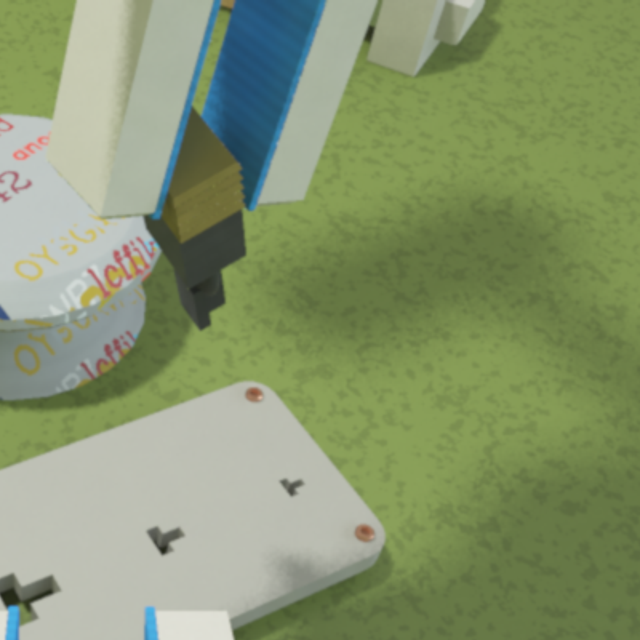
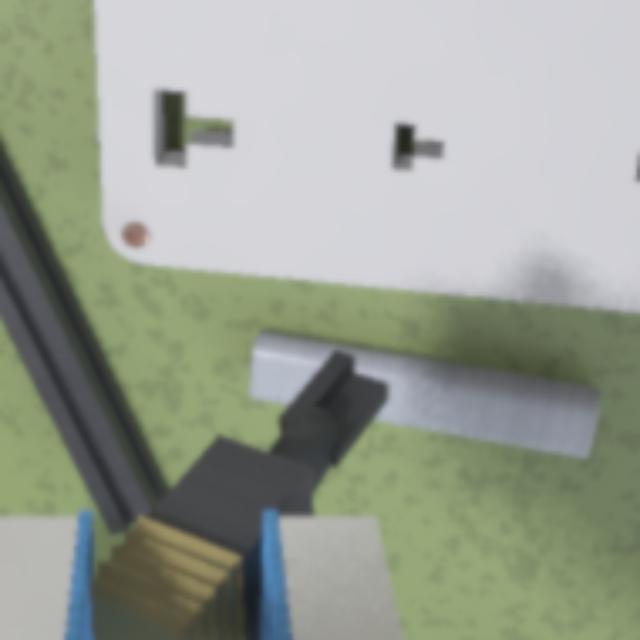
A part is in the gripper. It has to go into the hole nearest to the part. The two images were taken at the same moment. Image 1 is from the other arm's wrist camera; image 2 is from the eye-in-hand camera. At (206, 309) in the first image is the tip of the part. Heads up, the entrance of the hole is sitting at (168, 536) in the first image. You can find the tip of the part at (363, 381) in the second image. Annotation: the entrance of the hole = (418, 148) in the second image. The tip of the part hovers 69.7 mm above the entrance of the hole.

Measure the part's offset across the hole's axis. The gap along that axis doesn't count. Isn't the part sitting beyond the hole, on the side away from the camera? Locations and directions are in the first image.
Yes
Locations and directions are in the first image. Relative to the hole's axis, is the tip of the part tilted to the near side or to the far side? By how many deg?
18° to the far side
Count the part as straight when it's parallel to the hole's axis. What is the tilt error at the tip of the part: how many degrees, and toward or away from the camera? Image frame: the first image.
18° away from the camera
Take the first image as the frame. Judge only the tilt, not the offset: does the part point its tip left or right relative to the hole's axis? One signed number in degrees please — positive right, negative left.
10
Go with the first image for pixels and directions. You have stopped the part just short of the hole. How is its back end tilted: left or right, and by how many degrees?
Left, 10°
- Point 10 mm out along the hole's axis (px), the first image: (173, 511)
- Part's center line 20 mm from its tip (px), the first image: (196, 247)
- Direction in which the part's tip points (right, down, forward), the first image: [0.19, 0.38, 0.91]
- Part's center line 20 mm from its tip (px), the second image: (274, 492)
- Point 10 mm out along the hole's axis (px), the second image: (412, 175)
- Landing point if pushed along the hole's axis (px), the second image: (418, 139)
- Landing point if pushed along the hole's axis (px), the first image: (164, 532)
